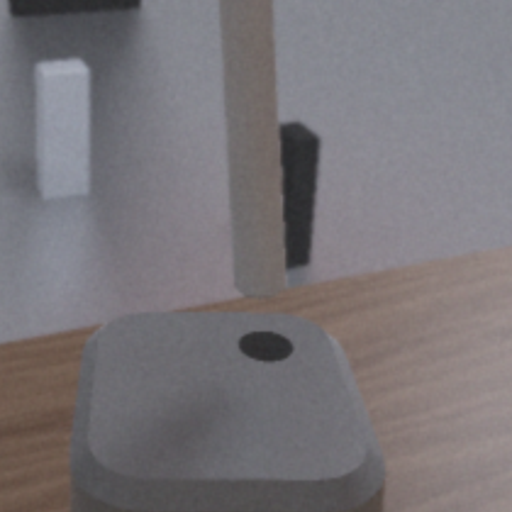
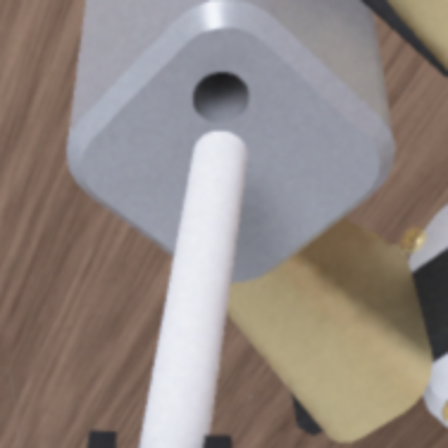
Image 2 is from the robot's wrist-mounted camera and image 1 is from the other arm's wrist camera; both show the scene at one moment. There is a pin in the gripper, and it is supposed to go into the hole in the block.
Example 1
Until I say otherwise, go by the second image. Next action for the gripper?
Swing the pin's back end 6 degrees to the right, pivoting on its tip. Move the pin 1.4 mm toward the viewer. Then push it straight in.
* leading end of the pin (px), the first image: (260, 290)
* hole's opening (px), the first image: (265, 346)
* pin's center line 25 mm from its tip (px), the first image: (249, 66)
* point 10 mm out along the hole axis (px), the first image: (268, 263)
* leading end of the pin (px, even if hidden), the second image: (221, 151)
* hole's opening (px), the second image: (220, 98)
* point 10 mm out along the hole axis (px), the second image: (221, 155)
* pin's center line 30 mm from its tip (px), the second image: (188, 356)
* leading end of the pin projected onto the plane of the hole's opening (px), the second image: (221, 109)
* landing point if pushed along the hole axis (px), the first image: (258, 351)

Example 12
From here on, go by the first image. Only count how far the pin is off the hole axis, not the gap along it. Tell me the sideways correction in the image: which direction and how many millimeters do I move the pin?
Right, 0.8 mm
